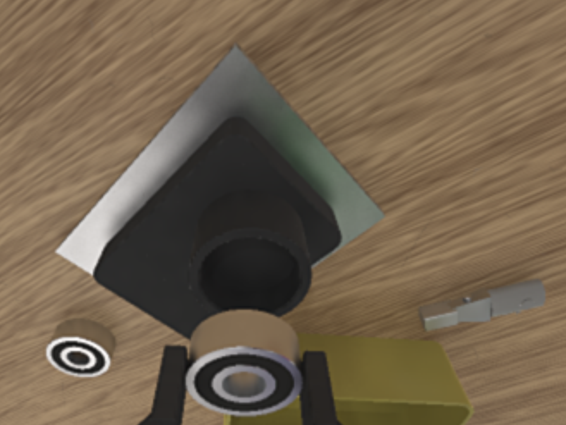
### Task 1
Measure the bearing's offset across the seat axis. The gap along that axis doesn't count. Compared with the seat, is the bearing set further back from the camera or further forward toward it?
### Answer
Further back

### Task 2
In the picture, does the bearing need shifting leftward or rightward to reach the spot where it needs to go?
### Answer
It needs shifting rightward.

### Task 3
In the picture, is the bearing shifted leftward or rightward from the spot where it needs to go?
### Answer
It's shifted leftward.

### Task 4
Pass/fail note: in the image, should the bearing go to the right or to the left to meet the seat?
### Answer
To the right
